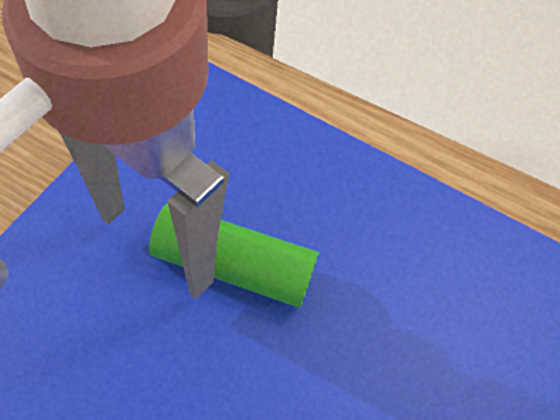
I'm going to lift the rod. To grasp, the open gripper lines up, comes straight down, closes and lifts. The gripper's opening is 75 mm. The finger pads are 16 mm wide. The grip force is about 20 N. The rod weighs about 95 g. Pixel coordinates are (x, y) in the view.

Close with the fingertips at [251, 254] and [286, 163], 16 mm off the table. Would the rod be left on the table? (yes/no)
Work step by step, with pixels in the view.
Way in: a finger hits the rod at [240, 242].
Answer: yes
